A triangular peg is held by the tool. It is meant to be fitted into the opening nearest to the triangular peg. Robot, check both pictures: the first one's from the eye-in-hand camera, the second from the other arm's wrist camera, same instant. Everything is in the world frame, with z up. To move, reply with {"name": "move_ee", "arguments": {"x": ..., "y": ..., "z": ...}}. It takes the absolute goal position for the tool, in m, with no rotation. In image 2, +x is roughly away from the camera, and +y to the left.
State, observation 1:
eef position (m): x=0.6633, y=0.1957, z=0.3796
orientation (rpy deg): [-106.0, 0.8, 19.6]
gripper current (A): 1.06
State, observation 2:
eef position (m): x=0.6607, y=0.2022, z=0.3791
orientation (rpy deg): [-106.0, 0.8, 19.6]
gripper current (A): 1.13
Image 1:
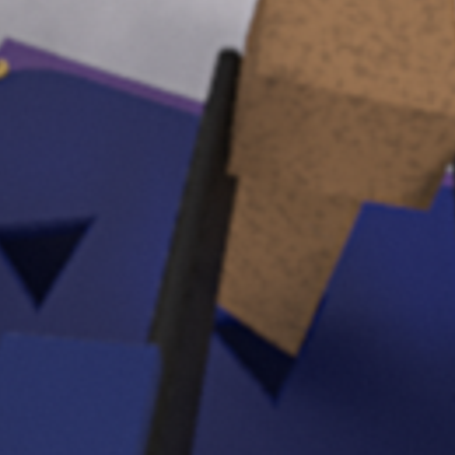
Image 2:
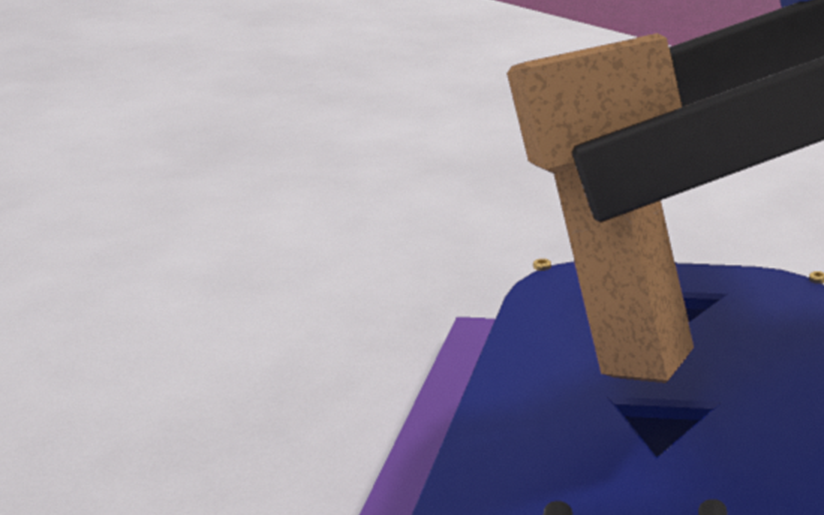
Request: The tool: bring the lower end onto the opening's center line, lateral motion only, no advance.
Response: {"name": "move_ee", "arguments": {"x": 0.6607, "y": 0.2011, "z": 0.3791}}
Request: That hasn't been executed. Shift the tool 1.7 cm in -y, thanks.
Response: {"name": "move_ee", "arguments": {"x": 0.6607, "y": 0.1852, "z": 0.3791}}
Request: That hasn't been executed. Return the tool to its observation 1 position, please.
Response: {"name": "move_ee", "arguments": {"x": 0.6633, "y": 0.1957, "z": 0.3796}}
